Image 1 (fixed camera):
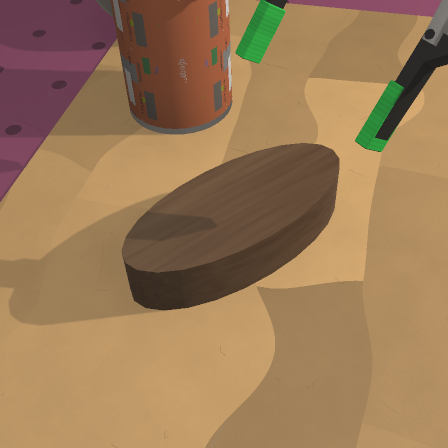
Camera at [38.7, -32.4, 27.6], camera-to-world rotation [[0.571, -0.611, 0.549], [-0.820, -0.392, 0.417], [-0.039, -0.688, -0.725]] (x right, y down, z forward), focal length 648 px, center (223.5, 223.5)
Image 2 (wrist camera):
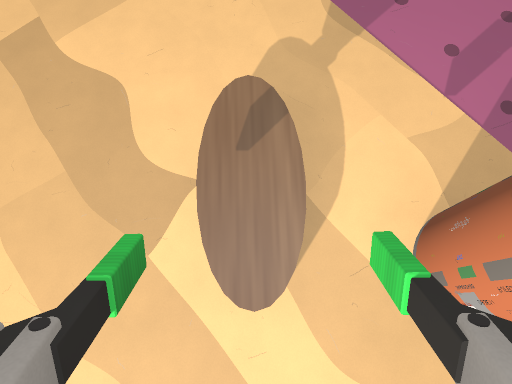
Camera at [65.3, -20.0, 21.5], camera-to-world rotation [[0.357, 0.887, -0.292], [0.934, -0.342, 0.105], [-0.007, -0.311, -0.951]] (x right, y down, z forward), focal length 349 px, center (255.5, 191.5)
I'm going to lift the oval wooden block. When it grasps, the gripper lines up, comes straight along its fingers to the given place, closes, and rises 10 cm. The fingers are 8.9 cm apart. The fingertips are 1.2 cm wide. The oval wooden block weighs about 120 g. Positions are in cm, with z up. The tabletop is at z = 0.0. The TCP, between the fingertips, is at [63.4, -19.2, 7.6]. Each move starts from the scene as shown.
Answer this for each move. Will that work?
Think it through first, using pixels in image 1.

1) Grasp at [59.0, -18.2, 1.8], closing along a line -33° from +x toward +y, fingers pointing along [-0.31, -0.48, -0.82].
Open fingertips: [165, 245] and [313, 196]
Their height above the table: 1.8 cm
Way in: a finger hits the oval wooden block at [302, 159].
Answer: No.

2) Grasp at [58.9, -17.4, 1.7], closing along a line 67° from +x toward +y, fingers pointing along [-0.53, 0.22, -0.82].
Open fingertips: [189, 172] and [275, 268]
Their height above the table: 1.7 cm
Way in: clear.
The fingers overlap it by 2.2 cm from their tips.
Width at the pads: 6.0 cm
Once gripped, the pads press on it head-on.
Weight: about 120 g
Center of mass: [237, 222]
The pads can hold that.
Answer: Yes.

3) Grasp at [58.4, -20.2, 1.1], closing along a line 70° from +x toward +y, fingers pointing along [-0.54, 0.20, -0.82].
Open fingertips: [220, 204] and [321, 304]
Their height above the table: 1.1 cm
Way in: a finger hits the oval wooden block at [250, 161].
Answer: No.
